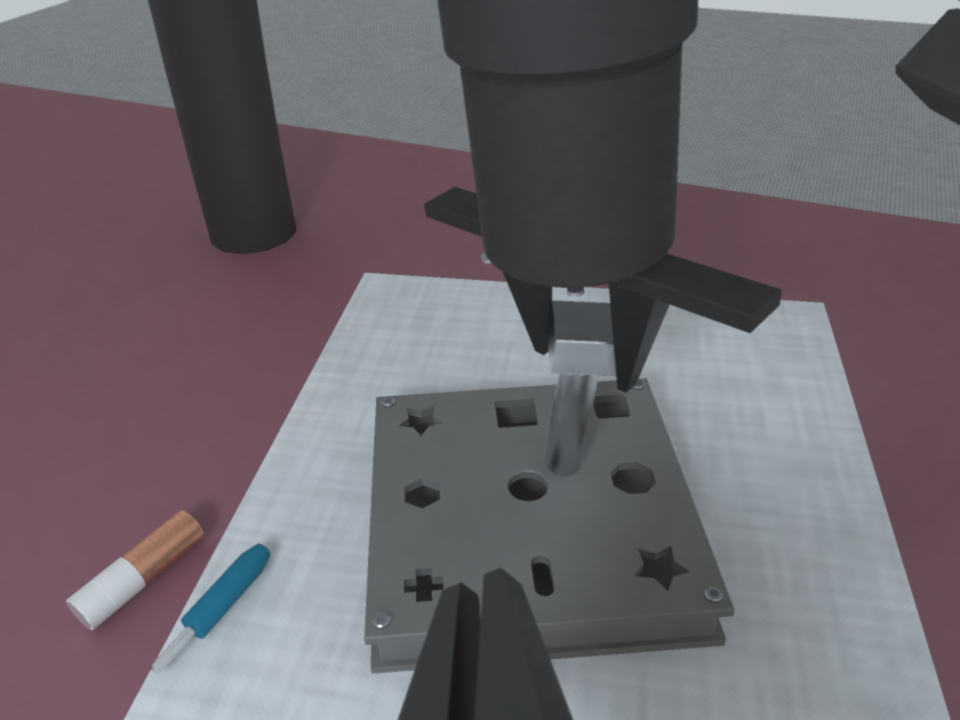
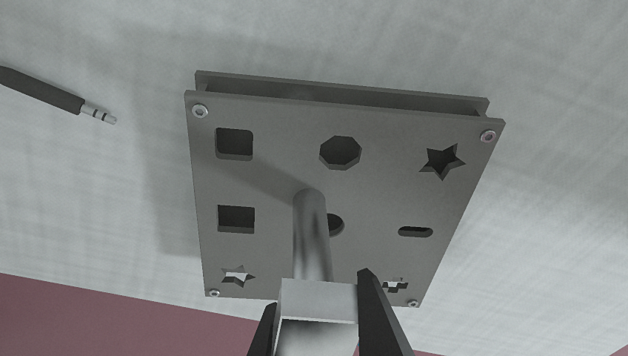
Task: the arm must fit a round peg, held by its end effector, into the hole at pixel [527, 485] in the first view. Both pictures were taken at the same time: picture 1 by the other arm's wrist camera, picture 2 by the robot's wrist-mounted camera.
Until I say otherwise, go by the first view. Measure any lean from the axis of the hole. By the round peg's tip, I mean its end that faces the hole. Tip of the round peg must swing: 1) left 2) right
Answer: 2
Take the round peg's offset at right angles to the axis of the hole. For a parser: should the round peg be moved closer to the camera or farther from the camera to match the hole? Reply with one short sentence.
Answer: It should be moved closer to the camera.
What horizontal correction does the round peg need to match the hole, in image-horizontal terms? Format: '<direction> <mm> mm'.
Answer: left 13 mm
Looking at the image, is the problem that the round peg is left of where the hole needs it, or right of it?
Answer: It's right of it.
